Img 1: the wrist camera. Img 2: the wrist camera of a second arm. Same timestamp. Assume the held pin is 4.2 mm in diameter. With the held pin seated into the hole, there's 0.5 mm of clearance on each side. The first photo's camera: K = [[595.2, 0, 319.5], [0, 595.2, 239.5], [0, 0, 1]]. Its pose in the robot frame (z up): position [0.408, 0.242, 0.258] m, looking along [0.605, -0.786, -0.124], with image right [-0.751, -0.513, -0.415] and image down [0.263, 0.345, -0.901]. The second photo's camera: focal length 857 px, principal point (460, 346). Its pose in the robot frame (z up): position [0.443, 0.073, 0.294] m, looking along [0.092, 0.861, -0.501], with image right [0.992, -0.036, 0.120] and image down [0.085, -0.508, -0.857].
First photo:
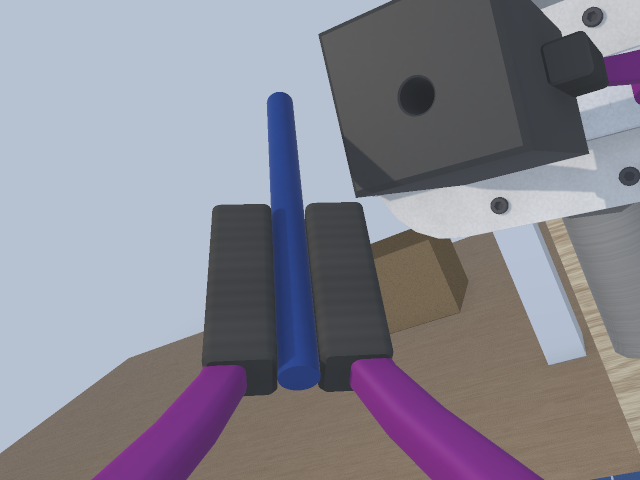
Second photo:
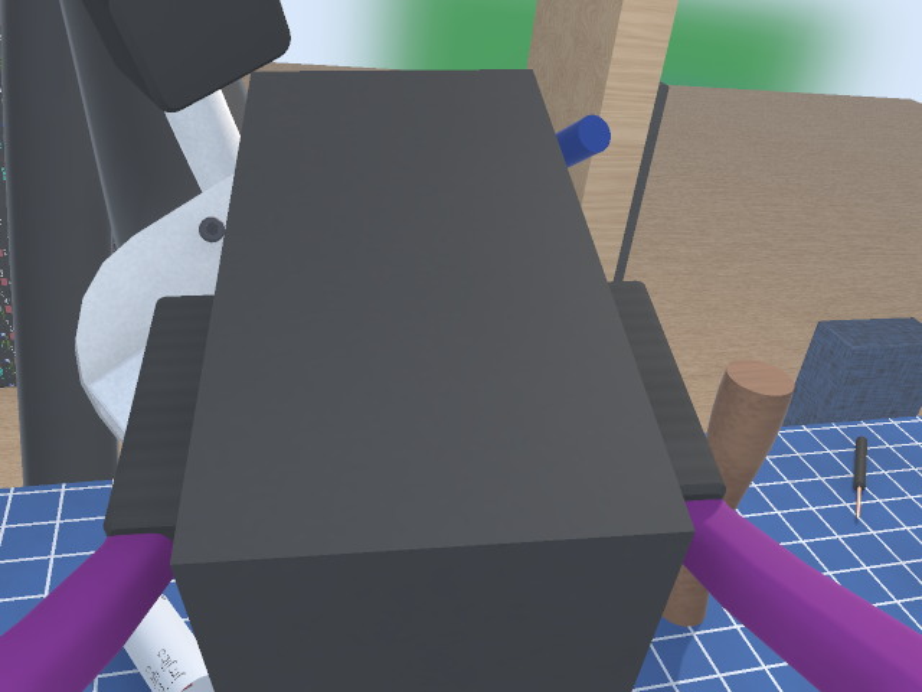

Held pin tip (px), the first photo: (279, 103)
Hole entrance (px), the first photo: (416, 95)
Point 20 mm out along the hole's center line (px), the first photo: (348, 79)
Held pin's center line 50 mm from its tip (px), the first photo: (298, 368)
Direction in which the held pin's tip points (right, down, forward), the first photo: [-0.09, -0.68, 0.72]
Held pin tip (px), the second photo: (594, 133)
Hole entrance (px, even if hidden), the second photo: (395, 191)
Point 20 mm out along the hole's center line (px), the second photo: (388, 102)
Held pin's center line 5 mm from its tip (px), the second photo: (570, 146)
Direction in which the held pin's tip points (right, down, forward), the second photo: [0.42, -0.07, -0.91]
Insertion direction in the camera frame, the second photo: [0.10, 0.69, -0.72]
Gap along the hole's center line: 2 mm
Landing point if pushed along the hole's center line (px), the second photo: (598, 141)
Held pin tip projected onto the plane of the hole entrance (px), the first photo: (285, 104)

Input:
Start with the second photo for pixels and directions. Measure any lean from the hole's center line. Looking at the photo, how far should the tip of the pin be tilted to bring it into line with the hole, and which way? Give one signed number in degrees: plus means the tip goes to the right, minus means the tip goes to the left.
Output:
-30°

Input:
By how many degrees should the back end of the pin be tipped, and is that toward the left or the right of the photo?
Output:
30°, toward the right.

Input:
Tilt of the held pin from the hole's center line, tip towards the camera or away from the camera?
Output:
Towards

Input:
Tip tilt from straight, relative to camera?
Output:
42° toward the camera.

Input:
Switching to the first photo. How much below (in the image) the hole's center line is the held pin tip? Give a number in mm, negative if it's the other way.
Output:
+4

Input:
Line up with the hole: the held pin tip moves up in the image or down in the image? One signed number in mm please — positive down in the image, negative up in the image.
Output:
-4
